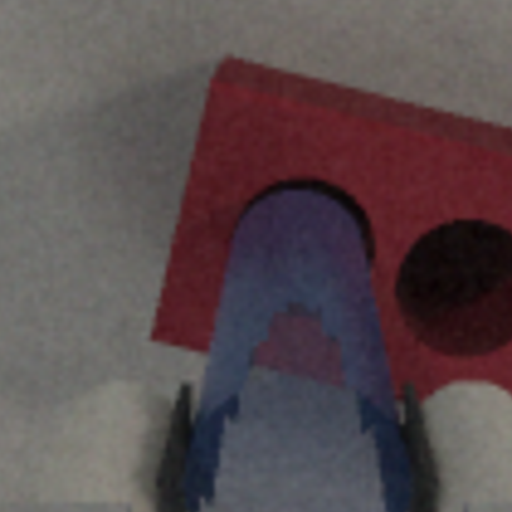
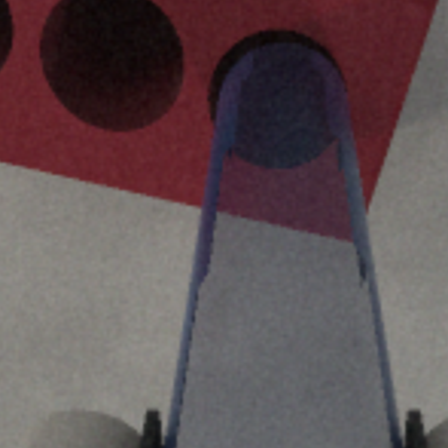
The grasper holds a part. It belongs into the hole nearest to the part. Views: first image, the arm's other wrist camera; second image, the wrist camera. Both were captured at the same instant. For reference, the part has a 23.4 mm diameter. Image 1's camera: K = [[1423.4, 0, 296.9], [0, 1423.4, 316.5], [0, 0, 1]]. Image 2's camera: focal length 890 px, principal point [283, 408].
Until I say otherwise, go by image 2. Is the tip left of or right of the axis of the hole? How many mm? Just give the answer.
right, 1.0 mm
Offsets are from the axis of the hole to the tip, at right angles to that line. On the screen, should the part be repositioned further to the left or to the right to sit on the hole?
It should be repositioned further to the left.
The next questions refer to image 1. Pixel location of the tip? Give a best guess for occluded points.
[297, 254]
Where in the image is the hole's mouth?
[303, 248]
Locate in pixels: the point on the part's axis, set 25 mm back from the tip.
[297, 288]
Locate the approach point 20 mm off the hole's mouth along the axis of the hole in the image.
[303, 274]
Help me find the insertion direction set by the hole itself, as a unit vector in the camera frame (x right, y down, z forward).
[0.00, -0.26, 0.97]
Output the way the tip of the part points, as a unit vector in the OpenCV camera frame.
[0.00, -0.26, 0.97]
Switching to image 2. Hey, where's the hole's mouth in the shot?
[277, 102]
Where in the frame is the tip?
[283, 108]
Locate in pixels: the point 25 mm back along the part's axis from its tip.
[283, 165]
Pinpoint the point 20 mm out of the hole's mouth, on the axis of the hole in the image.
[277, 145]
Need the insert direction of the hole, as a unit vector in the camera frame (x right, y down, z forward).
[0.00, -0.62, 0.78]
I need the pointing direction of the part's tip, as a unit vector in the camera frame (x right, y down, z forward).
[0.00, -0.62, 0.78]
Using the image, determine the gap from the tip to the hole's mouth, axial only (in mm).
3.6 mm
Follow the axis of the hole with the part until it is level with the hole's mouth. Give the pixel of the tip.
[283, 101]
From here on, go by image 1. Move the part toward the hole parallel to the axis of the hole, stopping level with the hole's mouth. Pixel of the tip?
[297, 249]
